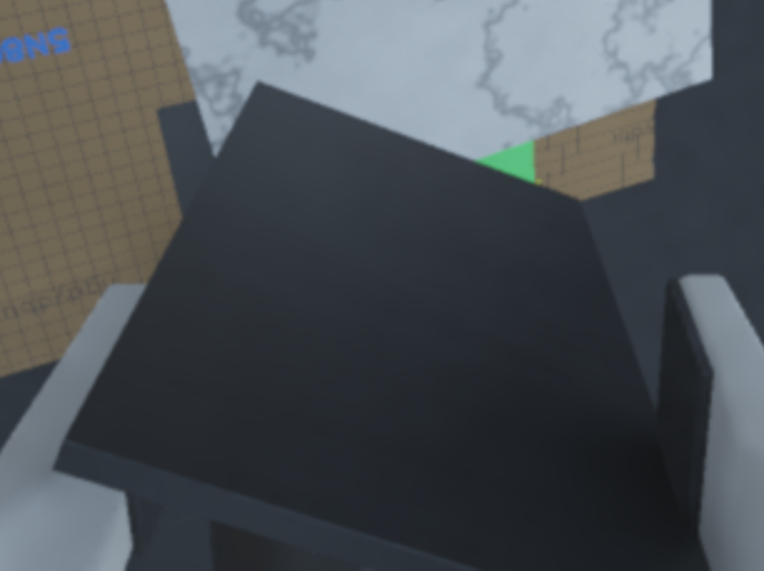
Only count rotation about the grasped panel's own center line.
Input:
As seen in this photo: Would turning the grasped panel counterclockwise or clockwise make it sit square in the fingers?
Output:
Counterclockwise
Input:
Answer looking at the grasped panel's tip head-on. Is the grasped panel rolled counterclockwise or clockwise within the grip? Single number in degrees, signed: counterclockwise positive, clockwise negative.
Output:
23
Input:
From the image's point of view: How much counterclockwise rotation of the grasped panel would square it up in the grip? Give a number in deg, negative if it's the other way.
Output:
23
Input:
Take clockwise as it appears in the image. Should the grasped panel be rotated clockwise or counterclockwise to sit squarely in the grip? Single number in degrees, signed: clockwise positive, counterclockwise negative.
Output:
-23
